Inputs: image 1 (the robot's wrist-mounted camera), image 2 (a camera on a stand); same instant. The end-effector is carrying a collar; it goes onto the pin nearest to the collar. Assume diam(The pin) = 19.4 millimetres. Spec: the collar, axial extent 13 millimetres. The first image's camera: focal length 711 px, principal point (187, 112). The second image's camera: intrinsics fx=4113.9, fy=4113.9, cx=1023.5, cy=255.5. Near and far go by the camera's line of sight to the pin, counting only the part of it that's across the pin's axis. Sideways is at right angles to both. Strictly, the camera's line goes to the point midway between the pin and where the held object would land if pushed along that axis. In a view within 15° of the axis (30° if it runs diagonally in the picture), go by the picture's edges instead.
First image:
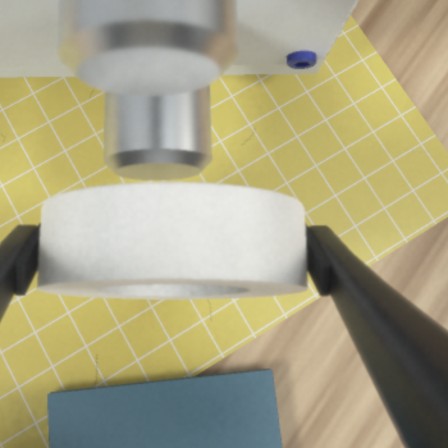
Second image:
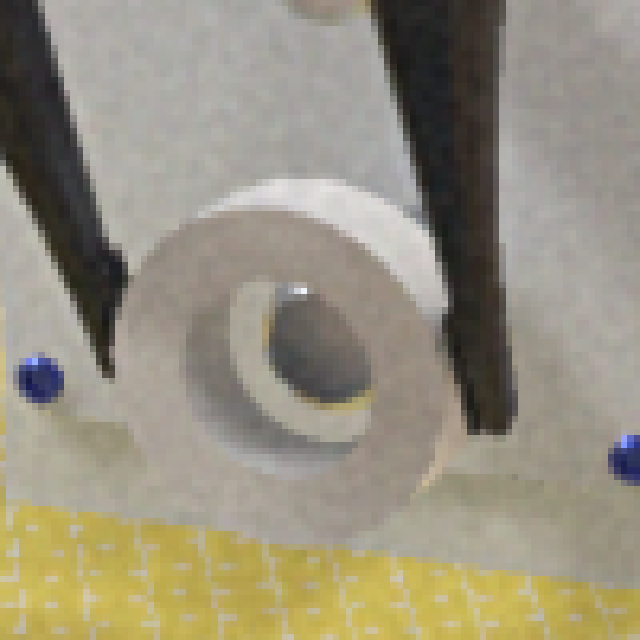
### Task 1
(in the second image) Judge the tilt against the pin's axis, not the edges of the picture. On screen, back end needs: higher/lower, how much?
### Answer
Lower, 2°
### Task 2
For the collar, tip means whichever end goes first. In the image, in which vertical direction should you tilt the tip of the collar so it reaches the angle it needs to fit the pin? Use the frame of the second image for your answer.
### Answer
Up
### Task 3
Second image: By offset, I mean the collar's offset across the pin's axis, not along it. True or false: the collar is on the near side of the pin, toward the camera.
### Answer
True
